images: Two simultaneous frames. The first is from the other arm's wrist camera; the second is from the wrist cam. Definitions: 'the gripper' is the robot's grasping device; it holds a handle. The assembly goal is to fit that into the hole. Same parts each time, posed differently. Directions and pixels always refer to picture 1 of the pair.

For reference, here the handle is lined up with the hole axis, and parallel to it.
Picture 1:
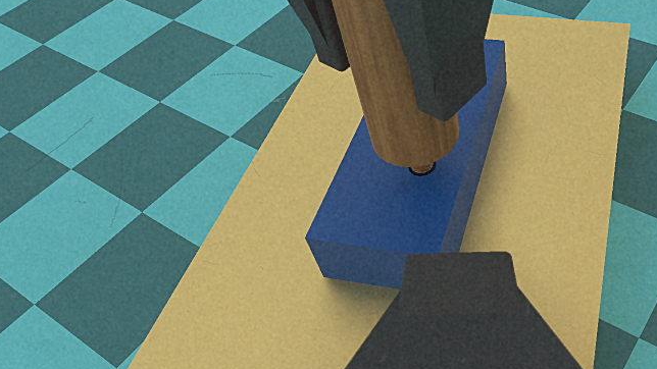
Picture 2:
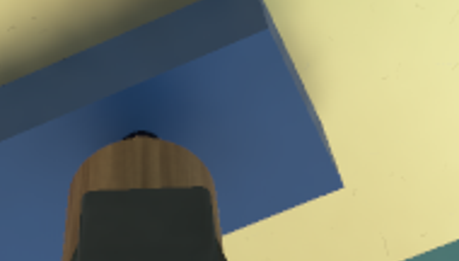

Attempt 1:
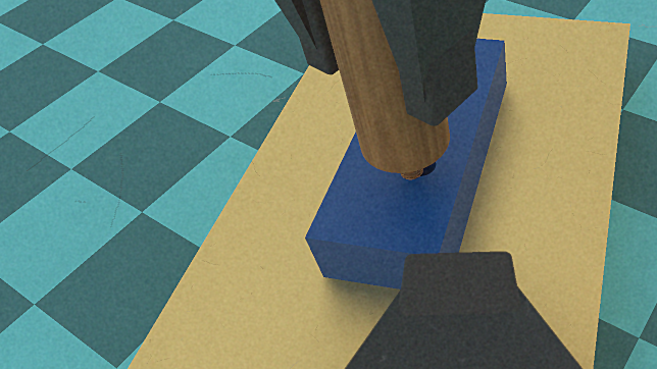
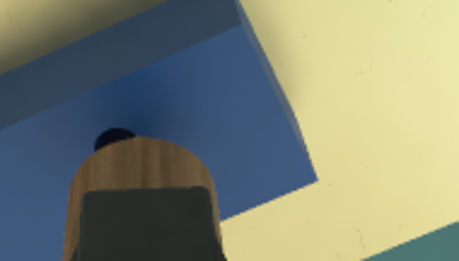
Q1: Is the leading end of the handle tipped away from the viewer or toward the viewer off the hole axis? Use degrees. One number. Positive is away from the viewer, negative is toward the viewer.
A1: -1
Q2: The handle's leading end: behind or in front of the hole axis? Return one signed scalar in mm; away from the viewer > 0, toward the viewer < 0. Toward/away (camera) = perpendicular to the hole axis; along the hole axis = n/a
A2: -2.6
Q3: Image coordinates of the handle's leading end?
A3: [411, 171]
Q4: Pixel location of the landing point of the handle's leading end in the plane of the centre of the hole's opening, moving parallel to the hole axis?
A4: [412, 175]

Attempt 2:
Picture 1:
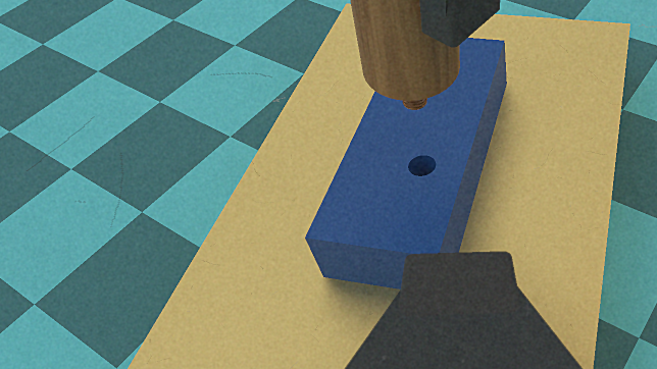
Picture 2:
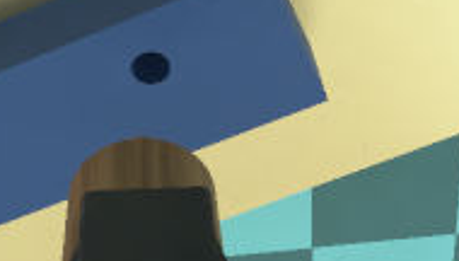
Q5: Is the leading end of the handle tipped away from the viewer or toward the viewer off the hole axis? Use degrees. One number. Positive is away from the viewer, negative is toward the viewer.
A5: 4
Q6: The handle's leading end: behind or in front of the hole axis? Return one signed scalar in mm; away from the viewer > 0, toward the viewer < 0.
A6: 1.4
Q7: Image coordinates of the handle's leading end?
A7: [415, 101]
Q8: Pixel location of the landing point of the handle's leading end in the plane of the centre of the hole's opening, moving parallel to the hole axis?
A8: [426, 160]

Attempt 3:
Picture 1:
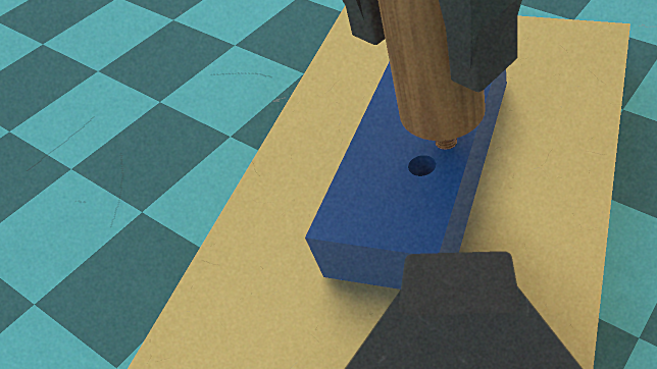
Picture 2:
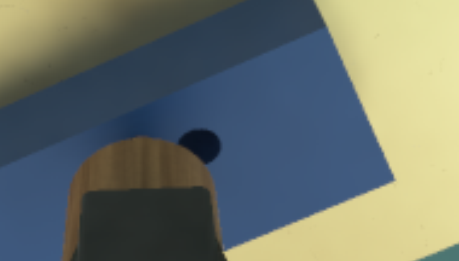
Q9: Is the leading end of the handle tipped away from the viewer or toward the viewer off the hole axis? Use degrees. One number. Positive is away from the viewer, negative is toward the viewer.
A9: -1
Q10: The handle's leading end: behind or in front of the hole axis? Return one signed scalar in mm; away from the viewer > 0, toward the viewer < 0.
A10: 5.8
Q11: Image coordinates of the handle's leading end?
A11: [446, 142]
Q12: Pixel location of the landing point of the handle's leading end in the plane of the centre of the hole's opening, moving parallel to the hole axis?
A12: [446, 144]

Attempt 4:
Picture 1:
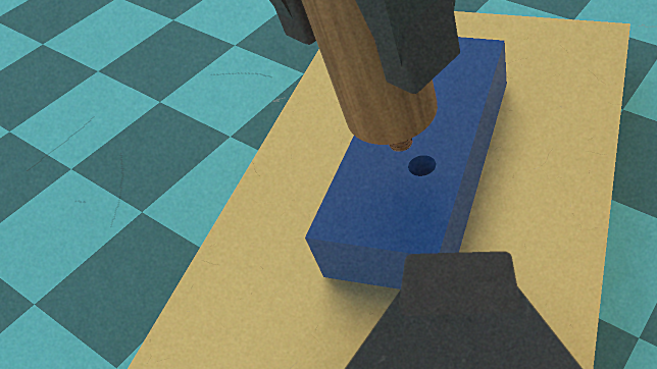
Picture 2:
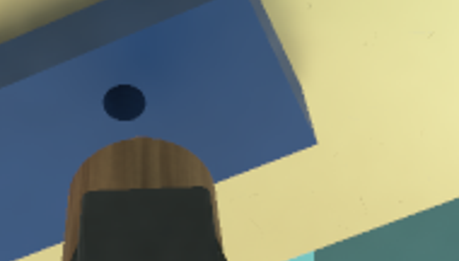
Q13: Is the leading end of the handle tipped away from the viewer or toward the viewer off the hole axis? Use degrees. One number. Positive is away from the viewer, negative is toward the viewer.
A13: 1
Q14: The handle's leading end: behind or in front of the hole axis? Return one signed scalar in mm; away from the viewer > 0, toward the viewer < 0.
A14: -0.1
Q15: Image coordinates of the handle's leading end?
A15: [401, 143]
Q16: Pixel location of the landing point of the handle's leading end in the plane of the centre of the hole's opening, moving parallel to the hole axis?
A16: [407, 169]
